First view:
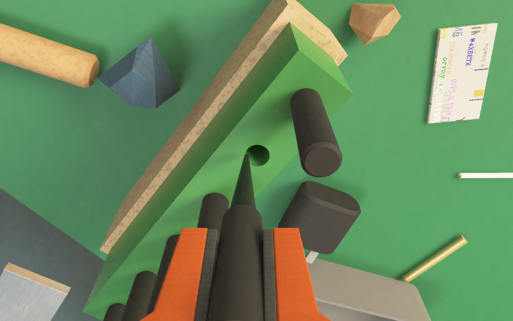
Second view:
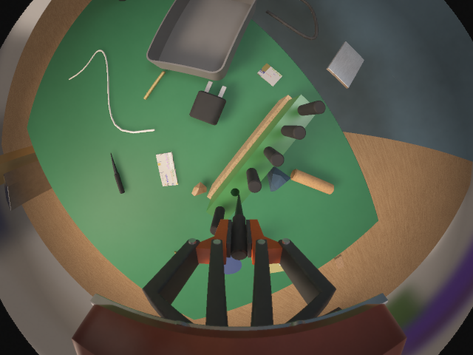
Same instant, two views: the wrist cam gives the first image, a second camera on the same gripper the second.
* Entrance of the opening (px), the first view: (257, 155)
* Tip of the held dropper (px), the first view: (246, 156)
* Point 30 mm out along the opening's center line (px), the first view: (257, 203)
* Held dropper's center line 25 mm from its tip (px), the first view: (244, 189)
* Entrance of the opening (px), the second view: (235, 192)
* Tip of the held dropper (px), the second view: (238, 194)
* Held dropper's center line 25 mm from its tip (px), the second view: (238, 207)
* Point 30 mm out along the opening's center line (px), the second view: (234, 205)
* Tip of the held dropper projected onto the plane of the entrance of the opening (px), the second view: (238, 193)
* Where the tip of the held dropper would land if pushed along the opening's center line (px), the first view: (246, 151)

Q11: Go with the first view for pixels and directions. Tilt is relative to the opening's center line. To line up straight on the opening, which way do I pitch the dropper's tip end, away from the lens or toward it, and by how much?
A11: Toward the lens, 5.2°

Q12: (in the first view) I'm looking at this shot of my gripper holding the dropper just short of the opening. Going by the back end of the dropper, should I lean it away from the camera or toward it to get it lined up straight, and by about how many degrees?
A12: Away from the camera, 5.2°

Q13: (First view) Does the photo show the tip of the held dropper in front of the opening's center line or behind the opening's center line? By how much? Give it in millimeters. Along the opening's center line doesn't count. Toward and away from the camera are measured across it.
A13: In front, 2 mm

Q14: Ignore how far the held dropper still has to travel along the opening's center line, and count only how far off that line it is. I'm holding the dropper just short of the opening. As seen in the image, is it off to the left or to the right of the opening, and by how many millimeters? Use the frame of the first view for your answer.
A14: To the left, 4 mm
